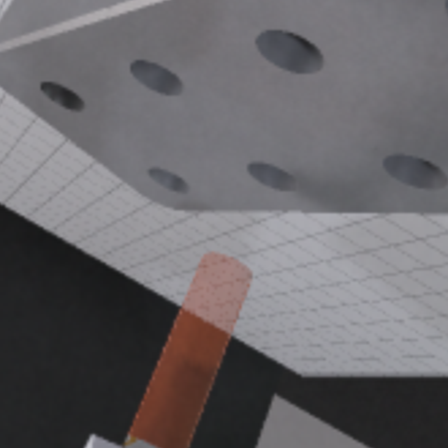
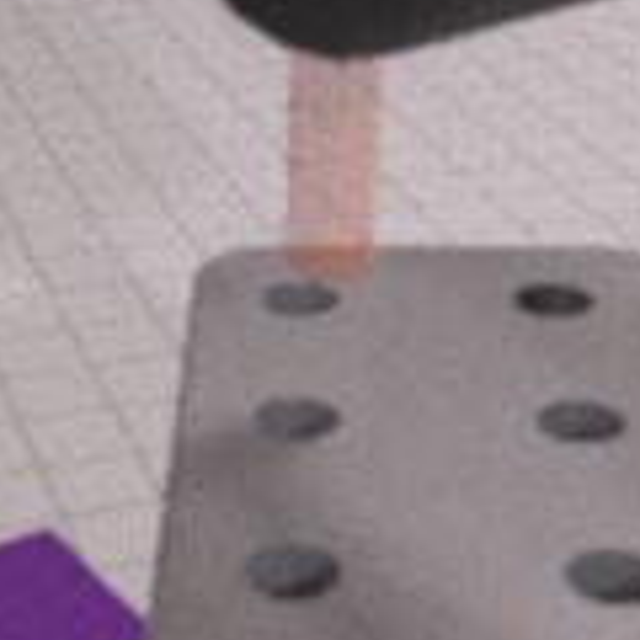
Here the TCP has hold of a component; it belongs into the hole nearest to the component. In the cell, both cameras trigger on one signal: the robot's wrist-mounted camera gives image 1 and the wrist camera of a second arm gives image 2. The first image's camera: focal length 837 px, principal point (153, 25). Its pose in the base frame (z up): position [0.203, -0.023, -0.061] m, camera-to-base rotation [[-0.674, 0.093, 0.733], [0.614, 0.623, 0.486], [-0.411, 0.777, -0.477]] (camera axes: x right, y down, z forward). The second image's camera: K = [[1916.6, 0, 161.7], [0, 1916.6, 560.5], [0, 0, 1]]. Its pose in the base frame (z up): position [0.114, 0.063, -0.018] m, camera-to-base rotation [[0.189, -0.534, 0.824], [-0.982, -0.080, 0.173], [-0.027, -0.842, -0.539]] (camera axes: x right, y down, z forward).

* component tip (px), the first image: (228, 264)
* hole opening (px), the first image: (272, 177)
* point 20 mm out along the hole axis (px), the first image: (235, 272)
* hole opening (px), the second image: (295, 418)
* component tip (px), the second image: (328, 264)
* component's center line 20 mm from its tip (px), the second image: (335, 87)
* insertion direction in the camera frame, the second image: [0.03, 0.84, 0.54]
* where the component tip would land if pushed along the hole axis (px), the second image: (325, 426)
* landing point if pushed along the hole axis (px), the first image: (267, 167)
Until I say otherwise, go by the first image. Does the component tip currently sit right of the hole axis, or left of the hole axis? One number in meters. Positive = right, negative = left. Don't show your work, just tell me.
-0.0016
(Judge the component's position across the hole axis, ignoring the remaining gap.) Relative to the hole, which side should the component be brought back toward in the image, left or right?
Right
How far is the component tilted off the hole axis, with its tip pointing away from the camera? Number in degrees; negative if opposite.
+1
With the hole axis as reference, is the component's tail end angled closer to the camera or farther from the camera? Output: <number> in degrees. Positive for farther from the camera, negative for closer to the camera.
-1
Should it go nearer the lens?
No
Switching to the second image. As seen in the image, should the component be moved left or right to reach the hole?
Left
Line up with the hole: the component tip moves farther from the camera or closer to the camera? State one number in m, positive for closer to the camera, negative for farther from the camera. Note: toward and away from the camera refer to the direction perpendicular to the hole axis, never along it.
-0.0017
